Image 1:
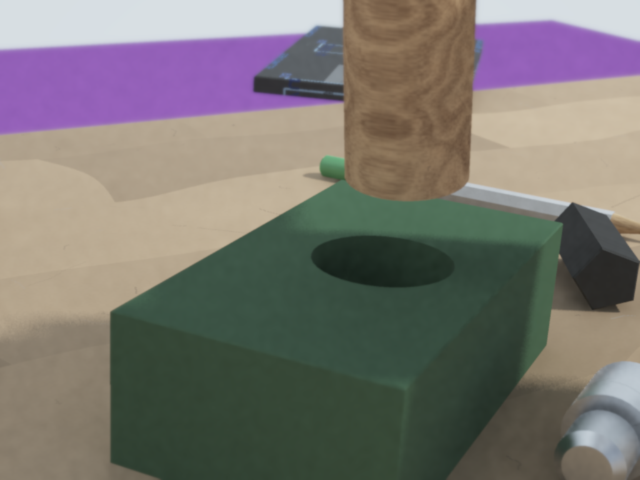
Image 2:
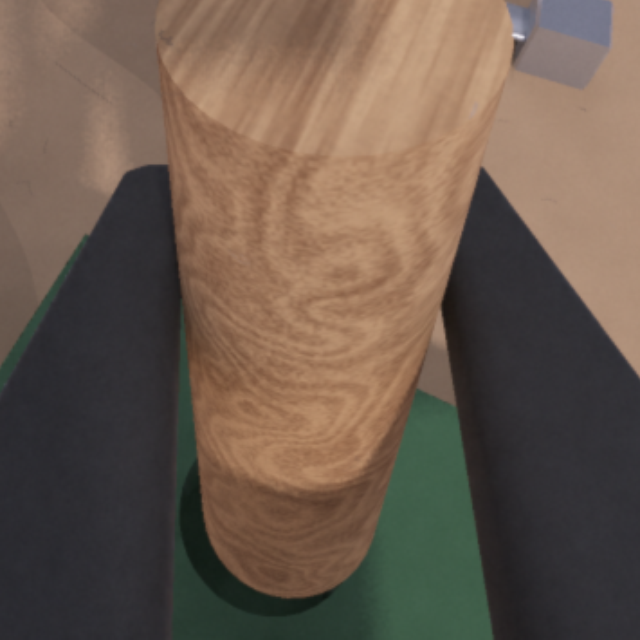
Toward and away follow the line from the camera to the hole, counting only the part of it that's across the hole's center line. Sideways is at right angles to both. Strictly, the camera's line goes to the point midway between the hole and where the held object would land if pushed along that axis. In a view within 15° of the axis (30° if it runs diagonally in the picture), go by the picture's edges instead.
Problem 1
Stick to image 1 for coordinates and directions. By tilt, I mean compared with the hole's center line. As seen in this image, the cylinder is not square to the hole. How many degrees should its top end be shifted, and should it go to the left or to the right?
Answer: 4 degrees, to the right

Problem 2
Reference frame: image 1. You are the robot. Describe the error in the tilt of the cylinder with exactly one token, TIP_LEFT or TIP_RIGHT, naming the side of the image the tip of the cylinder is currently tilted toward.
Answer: TIP_RIGHT

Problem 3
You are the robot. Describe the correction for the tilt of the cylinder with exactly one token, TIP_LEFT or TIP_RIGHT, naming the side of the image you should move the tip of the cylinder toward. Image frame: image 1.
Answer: TIP_LEFT

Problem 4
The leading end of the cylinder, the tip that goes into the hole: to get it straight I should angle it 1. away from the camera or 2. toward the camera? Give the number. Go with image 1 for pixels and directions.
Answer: 2

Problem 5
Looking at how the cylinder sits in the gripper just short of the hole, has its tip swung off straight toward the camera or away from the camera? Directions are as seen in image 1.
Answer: Its tip has swung 8° away from the camera.

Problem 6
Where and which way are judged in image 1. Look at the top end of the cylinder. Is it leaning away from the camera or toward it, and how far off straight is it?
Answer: Toward the camera, 8 degrees

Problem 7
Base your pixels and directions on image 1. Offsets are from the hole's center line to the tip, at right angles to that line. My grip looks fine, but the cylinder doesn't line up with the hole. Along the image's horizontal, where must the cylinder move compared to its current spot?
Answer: To the left of it.

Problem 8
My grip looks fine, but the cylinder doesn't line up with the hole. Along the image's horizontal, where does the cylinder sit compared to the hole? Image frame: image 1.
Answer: To the right of it.
